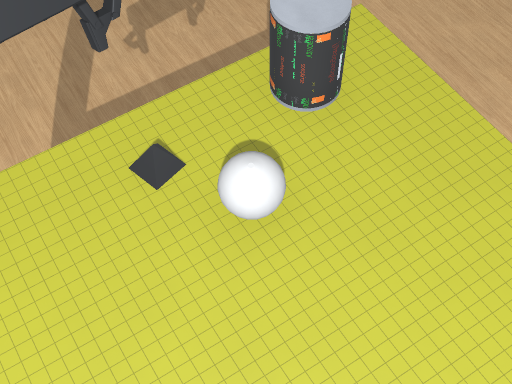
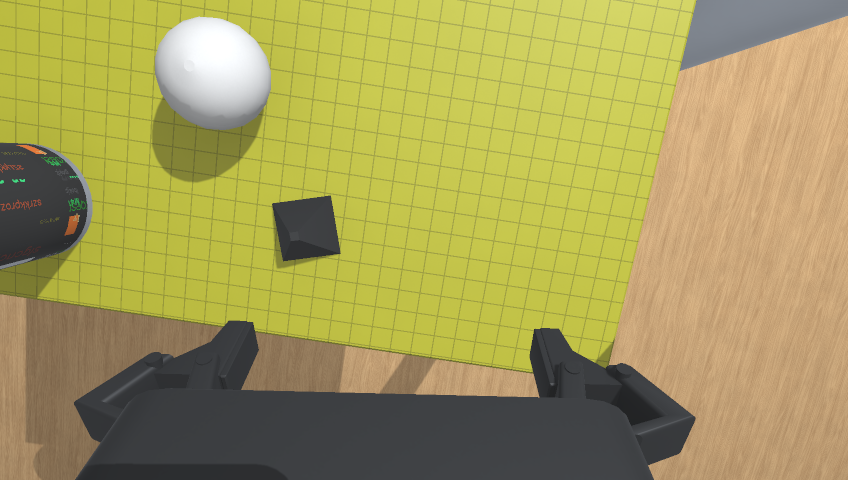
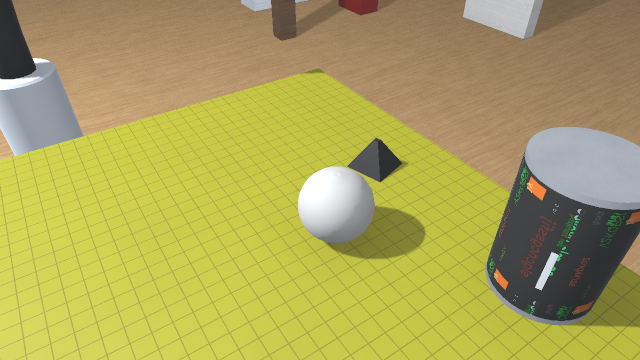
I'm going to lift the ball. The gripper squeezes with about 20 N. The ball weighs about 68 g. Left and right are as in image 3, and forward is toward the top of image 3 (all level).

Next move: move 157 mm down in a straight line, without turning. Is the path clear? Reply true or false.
false
